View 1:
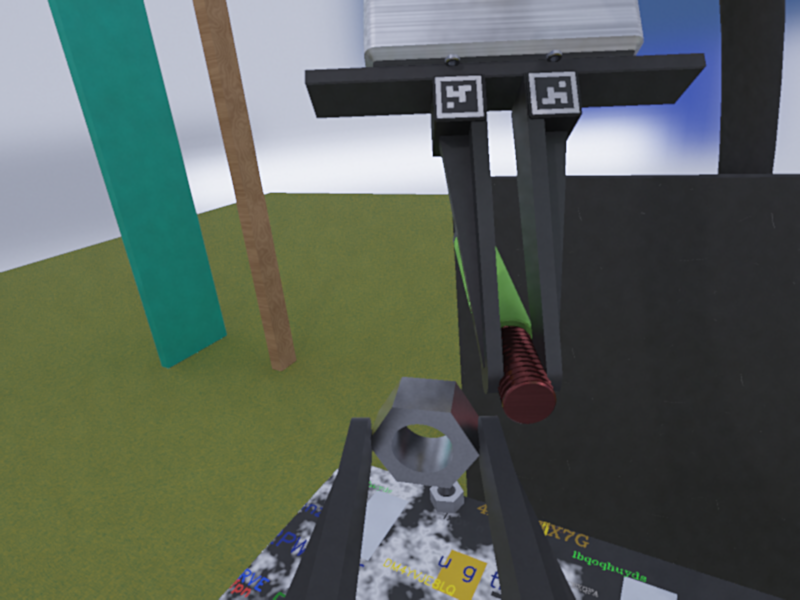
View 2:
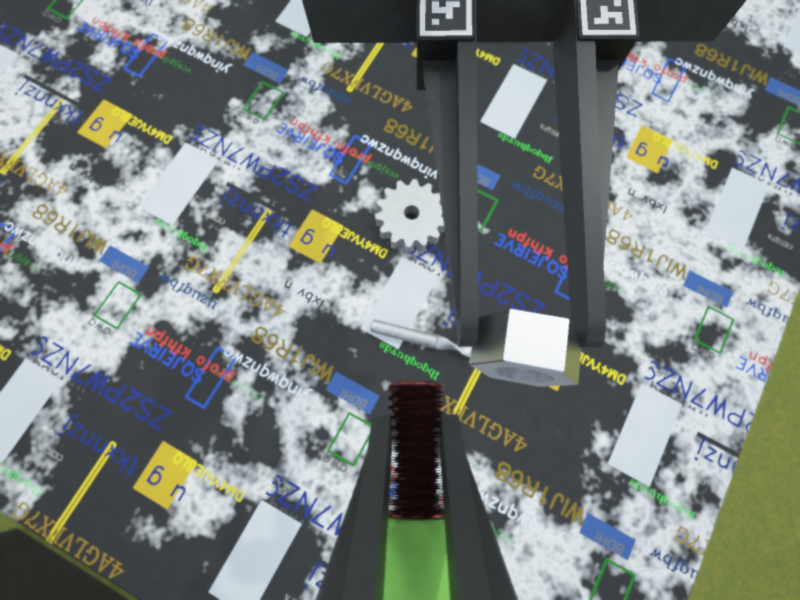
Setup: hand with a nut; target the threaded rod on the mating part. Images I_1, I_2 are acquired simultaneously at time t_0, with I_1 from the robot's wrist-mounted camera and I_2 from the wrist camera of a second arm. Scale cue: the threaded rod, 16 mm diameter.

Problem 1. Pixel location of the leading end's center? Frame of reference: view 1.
[429, 415]
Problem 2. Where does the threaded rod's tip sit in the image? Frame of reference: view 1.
[529, 404]
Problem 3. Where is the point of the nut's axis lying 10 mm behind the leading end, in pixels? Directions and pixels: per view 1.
[424, 439]
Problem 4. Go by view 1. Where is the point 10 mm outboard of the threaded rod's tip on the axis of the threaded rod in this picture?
[538, 427]
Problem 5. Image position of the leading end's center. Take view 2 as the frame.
[522, 374]
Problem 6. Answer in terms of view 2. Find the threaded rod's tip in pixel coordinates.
[416, 385]
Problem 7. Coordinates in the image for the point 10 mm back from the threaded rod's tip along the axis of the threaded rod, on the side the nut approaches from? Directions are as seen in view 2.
[415, 348]
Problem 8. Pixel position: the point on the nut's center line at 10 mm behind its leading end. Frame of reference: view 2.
[527, 339]
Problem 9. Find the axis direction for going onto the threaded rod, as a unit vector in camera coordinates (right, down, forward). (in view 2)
[0.00, 0.95, -0.31]
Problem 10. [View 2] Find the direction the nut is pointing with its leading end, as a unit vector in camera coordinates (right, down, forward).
[-0.19, 0.94, -0.30]
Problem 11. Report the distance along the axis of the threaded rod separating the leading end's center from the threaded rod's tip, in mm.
2.8 mm
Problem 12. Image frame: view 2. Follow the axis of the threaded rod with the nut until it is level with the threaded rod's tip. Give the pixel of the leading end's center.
[523, 385]
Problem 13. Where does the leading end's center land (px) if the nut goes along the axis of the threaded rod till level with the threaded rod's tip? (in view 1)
[428, 409]
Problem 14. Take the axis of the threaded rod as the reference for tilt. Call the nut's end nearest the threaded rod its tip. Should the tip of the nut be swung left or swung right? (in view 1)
It should be swung left.
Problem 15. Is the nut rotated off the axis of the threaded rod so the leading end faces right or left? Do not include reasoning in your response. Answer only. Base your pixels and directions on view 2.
left
